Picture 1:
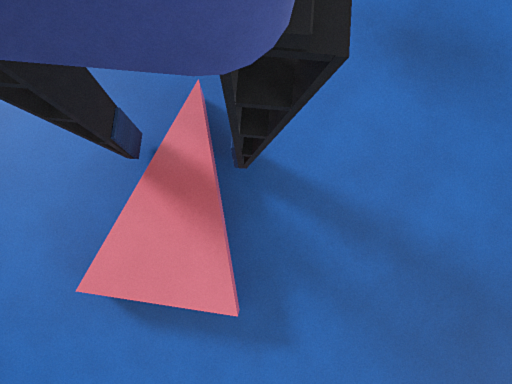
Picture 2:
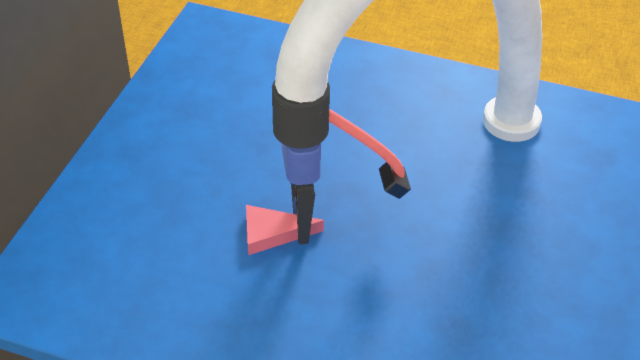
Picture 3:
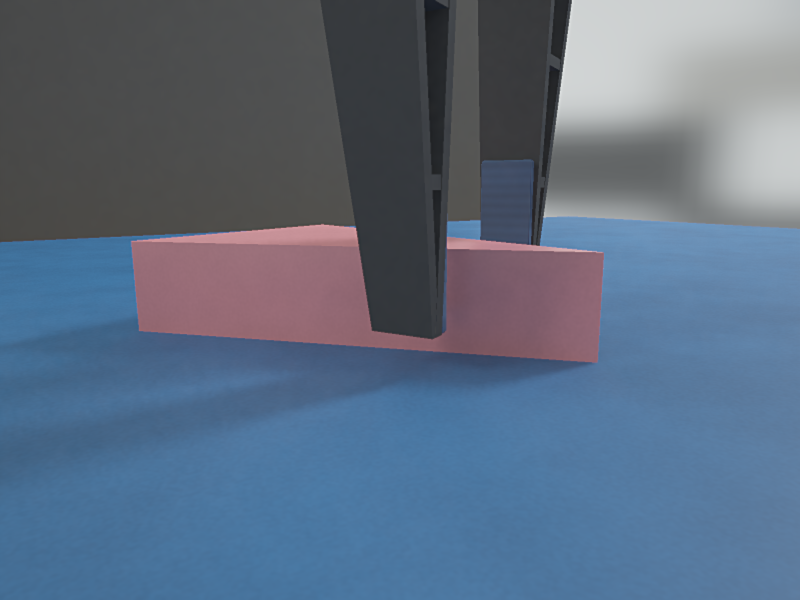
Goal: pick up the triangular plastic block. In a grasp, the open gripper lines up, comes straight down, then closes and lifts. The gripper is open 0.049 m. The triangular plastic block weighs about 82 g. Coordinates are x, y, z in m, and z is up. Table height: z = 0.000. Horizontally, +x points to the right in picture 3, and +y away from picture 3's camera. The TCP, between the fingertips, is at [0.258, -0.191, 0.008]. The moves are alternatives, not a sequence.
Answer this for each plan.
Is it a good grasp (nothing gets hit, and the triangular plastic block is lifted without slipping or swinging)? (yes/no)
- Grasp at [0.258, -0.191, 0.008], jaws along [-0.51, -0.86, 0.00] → yes
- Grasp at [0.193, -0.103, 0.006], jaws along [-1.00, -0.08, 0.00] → no
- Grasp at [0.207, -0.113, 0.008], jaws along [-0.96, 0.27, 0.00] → no
